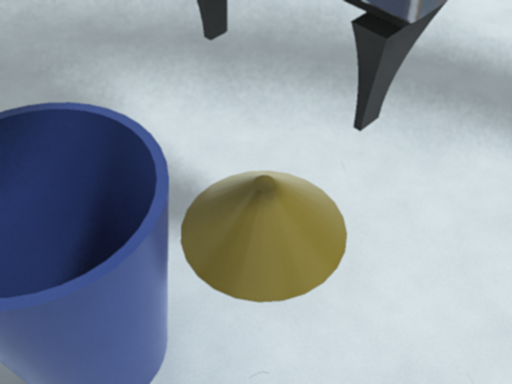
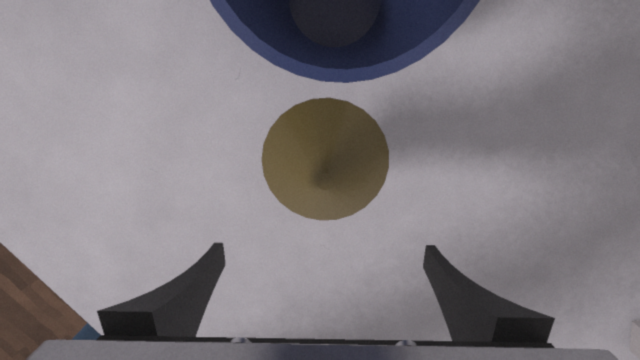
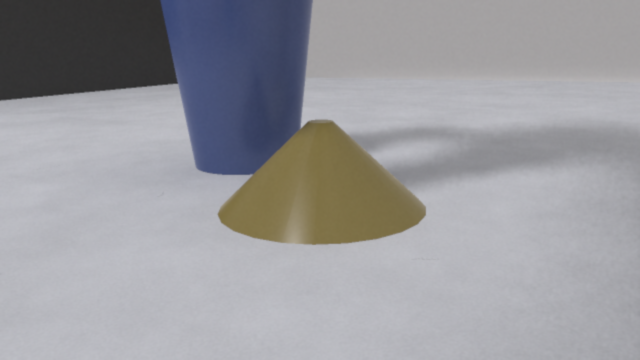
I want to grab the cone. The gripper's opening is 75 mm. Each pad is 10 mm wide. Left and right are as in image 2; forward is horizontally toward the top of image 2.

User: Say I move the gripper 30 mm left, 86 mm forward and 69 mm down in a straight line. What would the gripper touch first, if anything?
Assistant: The cup
